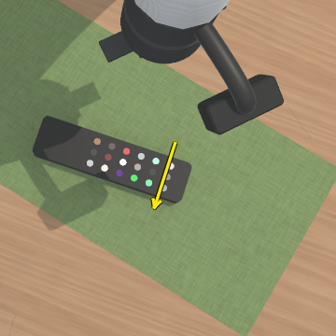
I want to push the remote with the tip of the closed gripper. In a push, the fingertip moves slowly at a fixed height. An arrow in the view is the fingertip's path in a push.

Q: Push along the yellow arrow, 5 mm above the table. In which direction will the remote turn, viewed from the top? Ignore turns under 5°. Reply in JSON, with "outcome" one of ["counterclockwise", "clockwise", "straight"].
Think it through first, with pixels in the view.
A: The push goes from (175, 142) to (154, 207).
In the view, it goes mostly down.
The center of mass is at (111, 159).
The push's line passes right of the center of mass.
Pushing down, right of the center of mass, turns it clockwise.
Answer: {"outcome": "clockwise"}
